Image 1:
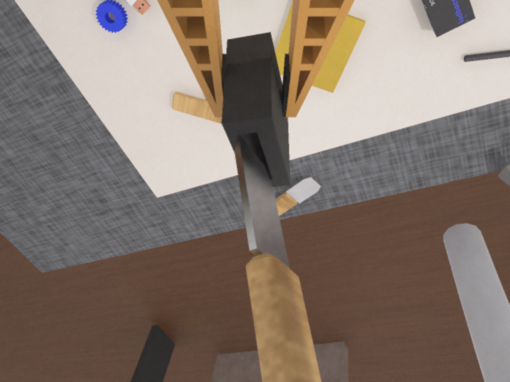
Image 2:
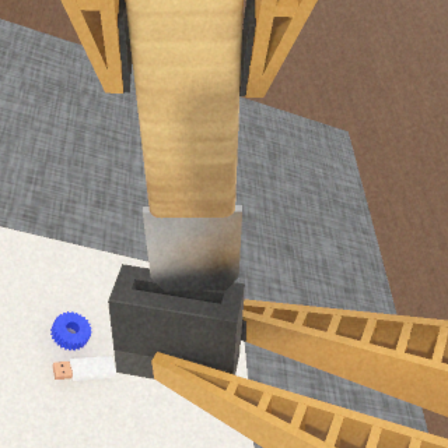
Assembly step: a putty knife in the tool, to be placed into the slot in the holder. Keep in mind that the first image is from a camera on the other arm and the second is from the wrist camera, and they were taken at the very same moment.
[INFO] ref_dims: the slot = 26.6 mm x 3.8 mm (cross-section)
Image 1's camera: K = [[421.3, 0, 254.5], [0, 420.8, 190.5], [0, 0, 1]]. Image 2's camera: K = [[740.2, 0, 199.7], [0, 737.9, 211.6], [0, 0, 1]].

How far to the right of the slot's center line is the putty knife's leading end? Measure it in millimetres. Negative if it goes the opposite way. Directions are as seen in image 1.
-3

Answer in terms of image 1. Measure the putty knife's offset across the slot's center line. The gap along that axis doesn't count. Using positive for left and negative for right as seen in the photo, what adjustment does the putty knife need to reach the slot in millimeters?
-3 mm

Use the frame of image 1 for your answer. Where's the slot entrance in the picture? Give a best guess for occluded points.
x=259, y=158

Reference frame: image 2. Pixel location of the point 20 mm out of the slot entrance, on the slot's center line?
x=176, y=243

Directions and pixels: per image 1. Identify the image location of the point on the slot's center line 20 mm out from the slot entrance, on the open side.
x=259, y=213

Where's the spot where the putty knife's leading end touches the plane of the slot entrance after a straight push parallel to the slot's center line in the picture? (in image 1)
x=251, y=150

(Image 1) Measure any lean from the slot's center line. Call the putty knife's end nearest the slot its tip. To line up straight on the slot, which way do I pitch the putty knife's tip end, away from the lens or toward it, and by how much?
Toward the lens, 3°

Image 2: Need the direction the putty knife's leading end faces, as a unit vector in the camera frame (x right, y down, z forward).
[0.01, 0.60, 0.80]

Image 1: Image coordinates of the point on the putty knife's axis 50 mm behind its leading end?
x=280, y=308

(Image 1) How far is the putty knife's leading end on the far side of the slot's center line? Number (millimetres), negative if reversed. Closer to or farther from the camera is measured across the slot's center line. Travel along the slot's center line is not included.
-5

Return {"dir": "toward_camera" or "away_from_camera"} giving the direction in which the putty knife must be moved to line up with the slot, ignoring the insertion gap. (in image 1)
{"dir": "away_from_camera"}

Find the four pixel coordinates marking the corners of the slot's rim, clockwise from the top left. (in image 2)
x=134, y=279, x=223, y=293, x=221, y=304, x=131, y=289

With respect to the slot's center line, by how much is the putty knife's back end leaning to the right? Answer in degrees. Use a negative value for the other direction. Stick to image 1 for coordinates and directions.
9

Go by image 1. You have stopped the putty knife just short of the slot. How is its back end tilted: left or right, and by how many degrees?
Right, 9°

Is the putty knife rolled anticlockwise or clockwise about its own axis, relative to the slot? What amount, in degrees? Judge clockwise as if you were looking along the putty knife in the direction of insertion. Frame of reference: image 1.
anticlockwise, 12°

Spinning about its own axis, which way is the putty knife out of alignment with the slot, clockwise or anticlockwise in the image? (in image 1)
It's out anticlockwise.

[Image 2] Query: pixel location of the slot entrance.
x=177, y=291

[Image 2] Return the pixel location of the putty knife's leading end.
x=195, y=289

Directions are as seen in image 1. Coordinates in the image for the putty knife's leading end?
x=251, y=151

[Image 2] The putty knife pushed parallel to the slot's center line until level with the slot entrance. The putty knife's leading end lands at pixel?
x=195, y=290

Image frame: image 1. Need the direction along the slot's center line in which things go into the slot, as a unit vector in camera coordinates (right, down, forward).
[0.01, -0.86, 0.51]

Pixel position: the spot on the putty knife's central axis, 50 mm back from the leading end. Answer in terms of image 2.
x=191, y=179

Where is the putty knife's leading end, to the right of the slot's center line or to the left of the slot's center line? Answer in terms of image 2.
right

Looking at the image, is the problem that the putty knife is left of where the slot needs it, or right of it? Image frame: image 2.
It's right of it.
